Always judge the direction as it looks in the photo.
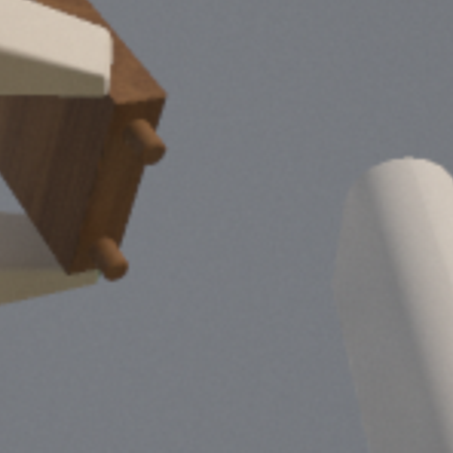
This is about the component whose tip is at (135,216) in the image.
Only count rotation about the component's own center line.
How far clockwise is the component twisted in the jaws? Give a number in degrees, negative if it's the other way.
+11
